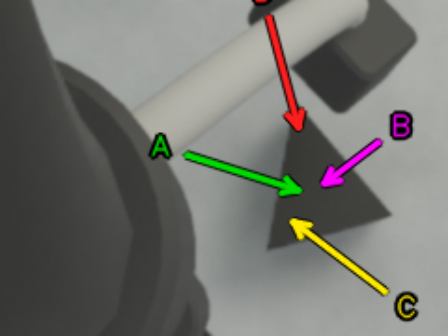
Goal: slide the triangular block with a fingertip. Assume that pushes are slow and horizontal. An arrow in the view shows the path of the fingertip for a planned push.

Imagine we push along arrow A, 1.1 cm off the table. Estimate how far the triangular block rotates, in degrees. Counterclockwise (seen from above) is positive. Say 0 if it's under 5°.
0
